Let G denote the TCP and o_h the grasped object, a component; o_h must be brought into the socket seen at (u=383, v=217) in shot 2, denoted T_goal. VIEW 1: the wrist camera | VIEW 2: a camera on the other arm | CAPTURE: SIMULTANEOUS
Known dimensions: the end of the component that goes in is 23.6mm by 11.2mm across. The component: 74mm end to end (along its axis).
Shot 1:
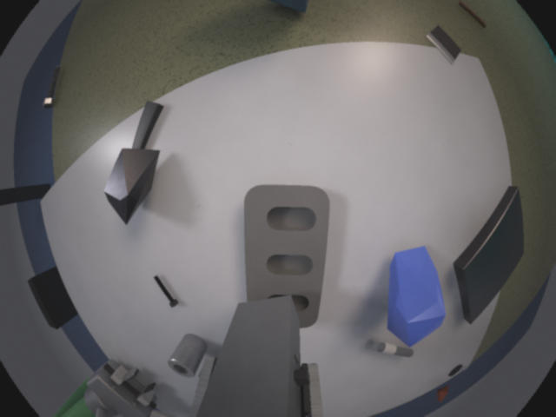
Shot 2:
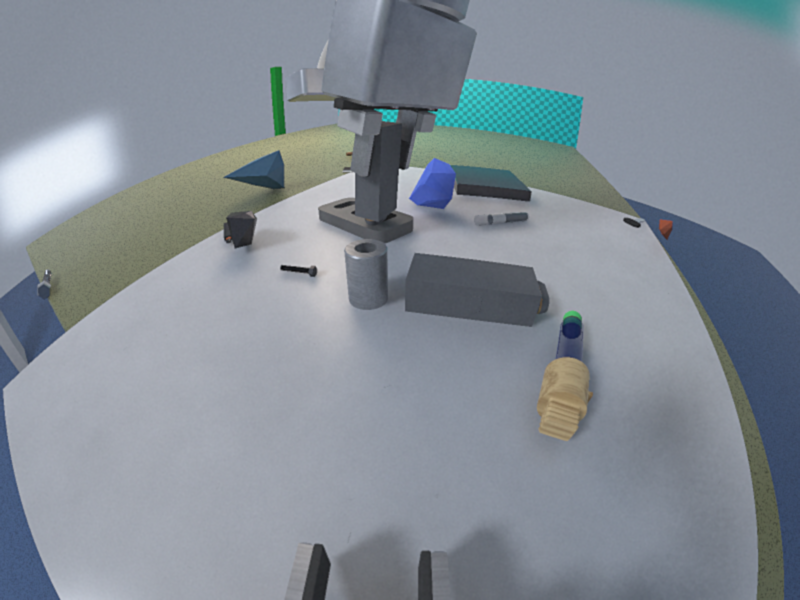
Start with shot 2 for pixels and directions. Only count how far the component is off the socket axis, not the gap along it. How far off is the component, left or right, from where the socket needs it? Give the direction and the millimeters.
6.0 mm left
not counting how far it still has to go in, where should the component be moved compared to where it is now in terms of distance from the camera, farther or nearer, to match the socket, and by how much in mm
farther, 7.6 mm
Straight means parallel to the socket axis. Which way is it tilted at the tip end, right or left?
left
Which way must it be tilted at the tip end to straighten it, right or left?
right
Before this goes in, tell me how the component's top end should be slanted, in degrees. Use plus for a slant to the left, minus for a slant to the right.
+3°
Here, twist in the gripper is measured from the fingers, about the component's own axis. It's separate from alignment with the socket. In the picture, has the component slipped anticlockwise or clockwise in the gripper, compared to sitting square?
anticlockwise
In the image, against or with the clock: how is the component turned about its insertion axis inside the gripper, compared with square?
against the clock
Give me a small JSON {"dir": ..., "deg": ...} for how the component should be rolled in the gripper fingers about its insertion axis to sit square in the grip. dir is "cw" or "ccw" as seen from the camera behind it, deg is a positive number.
{"dir": "cw", "deg": 16}
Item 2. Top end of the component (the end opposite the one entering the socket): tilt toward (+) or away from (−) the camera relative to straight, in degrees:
3°
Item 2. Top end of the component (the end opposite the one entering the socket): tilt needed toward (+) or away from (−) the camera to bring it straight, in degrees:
-3°
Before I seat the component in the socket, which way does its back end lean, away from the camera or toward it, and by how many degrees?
Toward the camera, by 3 degrees.
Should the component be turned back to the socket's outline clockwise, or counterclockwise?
clockwise
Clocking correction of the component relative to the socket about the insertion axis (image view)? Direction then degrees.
CW 16 deg
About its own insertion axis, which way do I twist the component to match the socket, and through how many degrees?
Clockwise, through 16 degrees.
